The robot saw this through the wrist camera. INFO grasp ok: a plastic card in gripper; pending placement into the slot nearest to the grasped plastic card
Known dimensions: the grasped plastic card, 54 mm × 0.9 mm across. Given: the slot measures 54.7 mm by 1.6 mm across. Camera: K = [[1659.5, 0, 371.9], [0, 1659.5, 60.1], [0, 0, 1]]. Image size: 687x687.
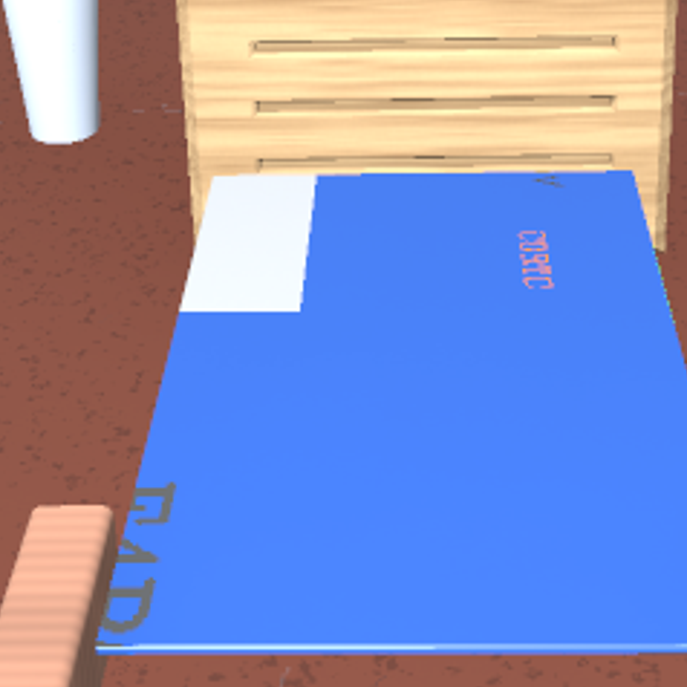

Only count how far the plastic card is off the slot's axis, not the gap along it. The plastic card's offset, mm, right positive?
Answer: -2.0 mm

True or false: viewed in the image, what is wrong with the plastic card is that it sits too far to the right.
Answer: False

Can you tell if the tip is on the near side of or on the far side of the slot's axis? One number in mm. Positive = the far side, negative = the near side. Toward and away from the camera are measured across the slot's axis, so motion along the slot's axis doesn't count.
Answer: 1.3

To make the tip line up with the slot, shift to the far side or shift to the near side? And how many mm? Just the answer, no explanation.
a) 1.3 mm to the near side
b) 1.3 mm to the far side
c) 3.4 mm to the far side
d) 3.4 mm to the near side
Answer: a

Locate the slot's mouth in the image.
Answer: (433, 47)

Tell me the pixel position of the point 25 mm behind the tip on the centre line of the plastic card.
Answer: (422, 273)

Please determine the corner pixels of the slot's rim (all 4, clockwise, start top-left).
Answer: (258, 44), (610, 39), (609, 49), (258, 54)

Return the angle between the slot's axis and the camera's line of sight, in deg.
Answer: 22.3

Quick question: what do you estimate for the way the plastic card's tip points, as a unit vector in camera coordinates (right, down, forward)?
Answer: [0.02, -0.39, 0.92]

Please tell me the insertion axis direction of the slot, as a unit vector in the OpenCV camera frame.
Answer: [0.02, -0.39, 0.92]

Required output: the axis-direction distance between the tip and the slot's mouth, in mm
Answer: 40.4

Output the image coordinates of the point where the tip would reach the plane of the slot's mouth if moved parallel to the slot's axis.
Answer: (420, 55)

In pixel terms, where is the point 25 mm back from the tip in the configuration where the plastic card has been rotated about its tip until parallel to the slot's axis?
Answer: (423, 273)
